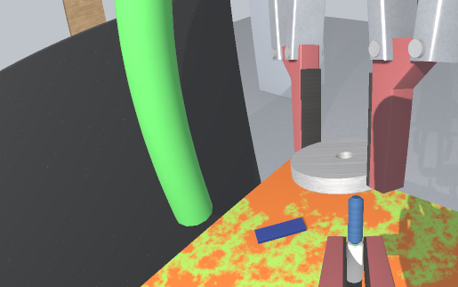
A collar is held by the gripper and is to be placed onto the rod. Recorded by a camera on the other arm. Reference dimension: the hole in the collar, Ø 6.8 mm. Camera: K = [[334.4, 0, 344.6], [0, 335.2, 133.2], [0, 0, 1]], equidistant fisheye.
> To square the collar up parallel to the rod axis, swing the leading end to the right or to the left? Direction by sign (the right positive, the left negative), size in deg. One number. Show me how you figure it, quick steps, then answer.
Leading end at (345, 169)
10 mm back along its center line: (343, 144)
If it were straight, that would be at (346, 143)
The difference has a component of 2.2 px to the left
At about 2.72 px/mm, that's 2.2 / 2.72 = 0.8 mm
Its back end leans asin(0.8 / 10) = 5° that way, so its leading end points to the right
Answer: -5

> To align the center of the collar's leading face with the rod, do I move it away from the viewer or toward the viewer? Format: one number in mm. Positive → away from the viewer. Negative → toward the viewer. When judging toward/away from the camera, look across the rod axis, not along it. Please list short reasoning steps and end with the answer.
Leading end at (345, 169), rod at (356, 196)
Gap along the axis ≈ 12.2 mm
Pushed straight on, it lands at (345, 199)
Its miss has a component of 2.3 px toward the viewer
Scale that way ≈ 1.02 px/mm
Offset = 2.3 / 1.02 = 2.3 mm
Answer: 2.3

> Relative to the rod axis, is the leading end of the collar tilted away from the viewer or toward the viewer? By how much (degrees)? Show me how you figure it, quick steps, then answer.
If it were straight, the collar would be seen about 71° from end-on
It's seen about 67° from end-on
Its back end leans 71 - 67 = 4° toward the viewer, so its leading end points away from the viewer
Answer: away, 4°

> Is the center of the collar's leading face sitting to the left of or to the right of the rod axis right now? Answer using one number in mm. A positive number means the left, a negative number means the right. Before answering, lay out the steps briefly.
Leading end at (345, 169), rod at (356, 196)
Gap along the axis ≈ 12.2 mm
Pushed straight on, it lands at (345, 199)
Its miss has a component of 10.4 px to the left
Scale that way ≈ 2.55 px/mm
Offset = 10.4 / 2.55 = 4.1 mm
Answer: 4.1

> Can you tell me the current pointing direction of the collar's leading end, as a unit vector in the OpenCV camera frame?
[0.07, 0.95, 0.30]

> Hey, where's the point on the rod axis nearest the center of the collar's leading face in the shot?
(356, 167)
